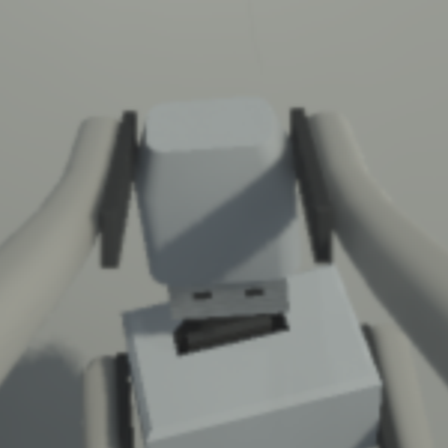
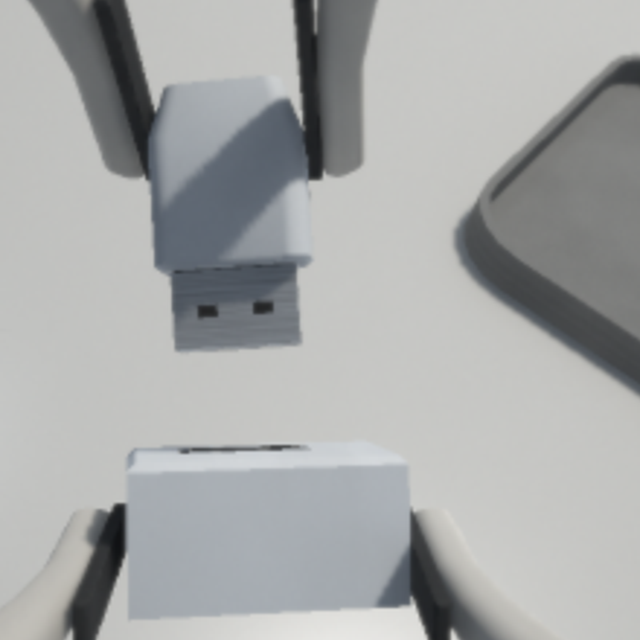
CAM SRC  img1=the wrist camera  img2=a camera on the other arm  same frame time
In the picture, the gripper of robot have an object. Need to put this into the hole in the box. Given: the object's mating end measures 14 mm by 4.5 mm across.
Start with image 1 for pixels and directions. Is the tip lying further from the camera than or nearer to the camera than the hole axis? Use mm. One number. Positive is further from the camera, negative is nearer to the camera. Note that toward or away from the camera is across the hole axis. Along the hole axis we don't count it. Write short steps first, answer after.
Image 1: tip at (230, 301), hole at (229, 325)
Image 2: tip at (240, 348), hole at (242, 449)
Let g be the gap along the axis, d the offset away from image 1's camera, and s the offset to the right in image 1
s ≈ 0.3 mm
In image 1 it looks 2.7 mm out along the axis: 0.56 g + 0.83 d = 2.7
In image 2 it looks 11.1 mm out along the axis: 1.0 g + 0.1 d - 0.01 s = 11.1
Solving: g = 11.6 mm, d = -4.5 mm
So: -4.5
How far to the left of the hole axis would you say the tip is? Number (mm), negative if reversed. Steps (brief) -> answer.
Tip at (230, 301), hole at (229, 325)
Gap along the axis ≈ 11.6 mm
Pushed straight in, it lands at (233, 356)
Its miss has a component of 2.7 px to the right
Scale that way ≈ 7.78 px/mm
Offset = 2.7 / 7.78 = 0.3 mm
So: -0.3
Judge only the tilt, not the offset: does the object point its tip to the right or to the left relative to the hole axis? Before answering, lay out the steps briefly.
Tip at (230, 301)
20 mm back along its center line: (216, 186)
If it were straight, that would be at (225, 191)
The difference has a component of 8.2 px to the left
At about 9.04 px/mm, that's 8.2 / 9.04 = 0.9 mm
Its rear end leans asin(0.9 / 20) = 3° that way, so its tip points to the right
So: Right
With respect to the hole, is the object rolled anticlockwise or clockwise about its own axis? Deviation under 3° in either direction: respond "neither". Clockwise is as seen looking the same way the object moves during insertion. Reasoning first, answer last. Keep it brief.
Across its tip, its midline runs from (173, 304) to (288, 297)
Matched to the hole, that would run from (174, 315) to (286, 287)
So it's rolled about 13° clockwise
So: Clockwise
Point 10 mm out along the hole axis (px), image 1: (226, 277)
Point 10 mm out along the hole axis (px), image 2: (241, 362)
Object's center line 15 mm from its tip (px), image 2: (232, 215)
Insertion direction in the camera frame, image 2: [0.02, 1.00, -0.02]
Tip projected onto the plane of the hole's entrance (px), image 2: (242, 452)
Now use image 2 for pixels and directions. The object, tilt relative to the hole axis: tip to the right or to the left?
Right
